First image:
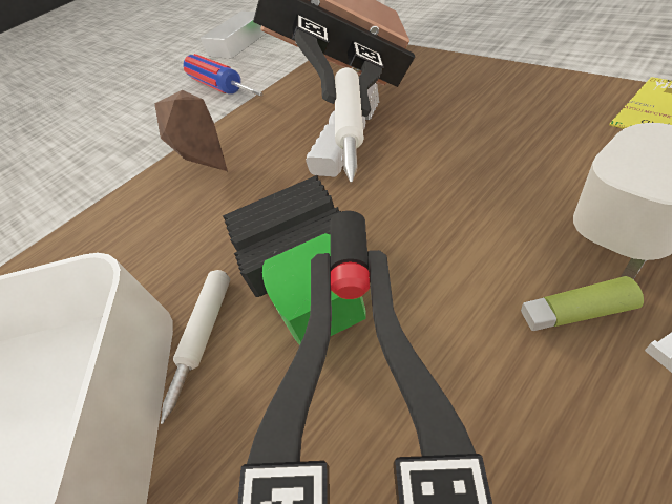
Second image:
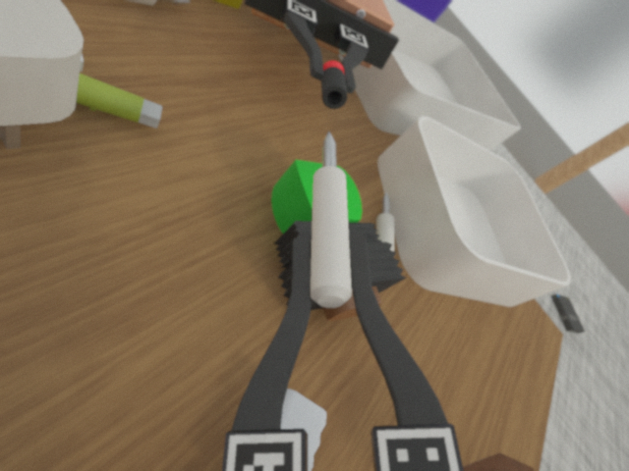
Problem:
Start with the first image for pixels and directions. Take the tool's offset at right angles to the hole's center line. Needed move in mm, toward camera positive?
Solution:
4.1 mm
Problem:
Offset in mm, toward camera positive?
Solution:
-4.1 mm
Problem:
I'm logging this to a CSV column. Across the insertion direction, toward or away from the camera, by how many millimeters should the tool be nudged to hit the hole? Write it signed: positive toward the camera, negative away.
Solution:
4.1
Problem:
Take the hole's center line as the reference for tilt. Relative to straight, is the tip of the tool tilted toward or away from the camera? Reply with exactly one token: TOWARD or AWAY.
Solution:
TOWARD
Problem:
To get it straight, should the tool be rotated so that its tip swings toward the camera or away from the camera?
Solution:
Away from the camera
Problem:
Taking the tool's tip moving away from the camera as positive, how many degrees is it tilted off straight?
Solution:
-4°
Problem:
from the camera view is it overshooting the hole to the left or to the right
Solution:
to the right
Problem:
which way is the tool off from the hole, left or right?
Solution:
right
